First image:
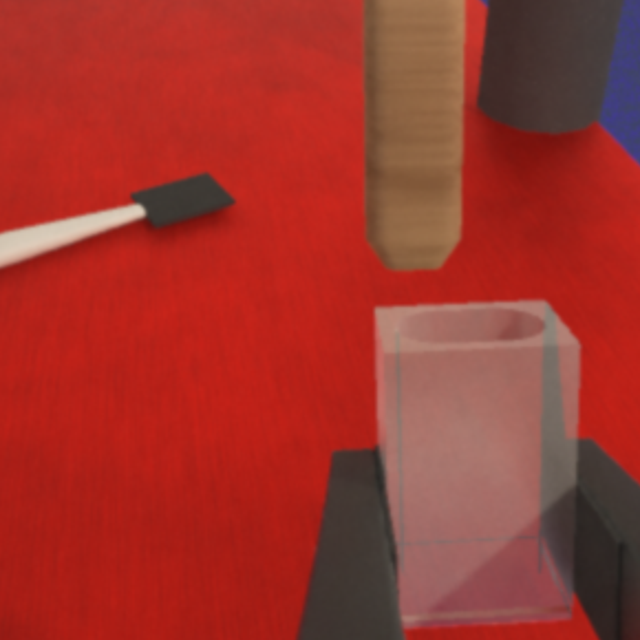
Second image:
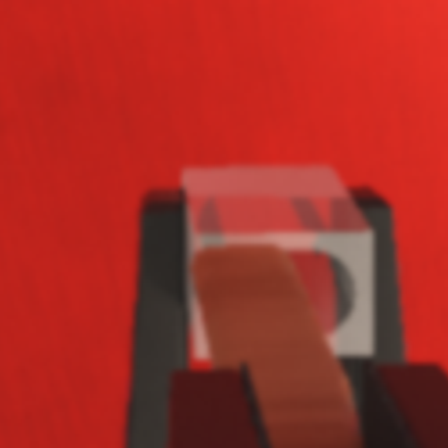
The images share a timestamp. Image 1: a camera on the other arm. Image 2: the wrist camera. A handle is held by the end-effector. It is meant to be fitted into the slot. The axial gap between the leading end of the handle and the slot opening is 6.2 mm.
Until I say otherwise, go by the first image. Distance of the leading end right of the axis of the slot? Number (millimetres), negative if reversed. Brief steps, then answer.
Leading end at (412, 265), slot at (470, 324)
Gap along the axis ≈ 6.2 mm
Pushed straight in, it lands at (413, 309)
Its miss has a component of 56.8 px left
Scale that way ≈ 7.57 px/mm
Offset = 56.8 / 7.57 = 7.5 mm
So: -7.5
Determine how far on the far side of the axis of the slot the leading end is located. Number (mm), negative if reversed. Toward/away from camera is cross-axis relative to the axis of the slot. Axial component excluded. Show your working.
The first image: leading end at (412, 265), slot at (470, 324)
The second image: leading end at (237, 257), slot at (283, 295)
Let g be the gap along the axis, d the offset away from the first image's camera, and s the offset to the right in the first image
s ≈ -7.5 mm
In the first image it looks 7.8 mm out along the axis: 0.94 g + 0.34 d + 0.01 s = 7.8
In the second image it looks -6.3 mm out along the axis: 0.33 g - 0.84 d + 0.42 s = -6.3
Solving: g = 6.1 mm, d = 6.2 mm
So: +6.2
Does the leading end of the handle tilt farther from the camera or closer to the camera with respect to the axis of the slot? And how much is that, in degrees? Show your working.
If it were straight, the handle would be seen about 74° from end-on
It's seen about 74° from end-on
Its back end leans 74 - 74 = 0°
So: 0°
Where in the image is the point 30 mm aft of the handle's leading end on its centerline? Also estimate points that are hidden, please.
(413, 38)
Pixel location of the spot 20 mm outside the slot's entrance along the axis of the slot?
(470, 171)
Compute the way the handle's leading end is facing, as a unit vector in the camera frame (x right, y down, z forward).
[0.01, 0.97, 0.24]
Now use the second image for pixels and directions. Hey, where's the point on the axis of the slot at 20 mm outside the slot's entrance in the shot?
(303, 348)
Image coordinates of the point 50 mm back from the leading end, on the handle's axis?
(293, 420)
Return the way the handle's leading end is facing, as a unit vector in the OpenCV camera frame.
[-0.05, -0.11, 0.99]
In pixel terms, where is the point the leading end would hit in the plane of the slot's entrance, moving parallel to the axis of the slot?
(234, 244)
